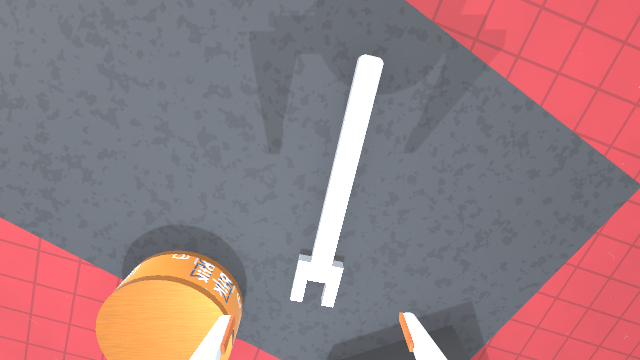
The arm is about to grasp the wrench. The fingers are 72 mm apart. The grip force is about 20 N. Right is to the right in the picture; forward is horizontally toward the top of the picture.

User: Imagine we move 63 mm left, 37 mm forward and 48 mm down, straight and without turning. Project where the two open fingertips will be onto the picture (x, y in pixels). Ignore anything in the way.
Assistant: (131, 200) and (266, 199)

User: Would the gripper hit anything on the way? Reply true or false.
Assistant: false

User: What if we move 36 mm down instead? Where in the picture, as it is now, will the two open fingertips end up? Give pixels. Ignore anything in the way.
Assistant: (249, 272) and (383, 270)

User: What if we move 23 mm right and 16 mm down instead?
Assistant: (290, 294) and (438, 293)

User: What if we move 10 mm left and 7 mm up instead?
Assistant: (207, 329) and (378, 327)

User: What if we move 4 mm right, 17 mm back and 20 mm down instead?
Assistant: (254, 318) and (395, 316)

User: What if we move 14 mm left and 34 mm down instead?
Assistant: (223, 274) and (359, 273)

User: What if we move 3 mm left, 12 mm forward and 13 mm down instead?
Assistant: (231, 277) and (387, 275)

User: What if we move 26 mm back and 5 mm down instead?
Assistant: (241, 356) and (392, 354)
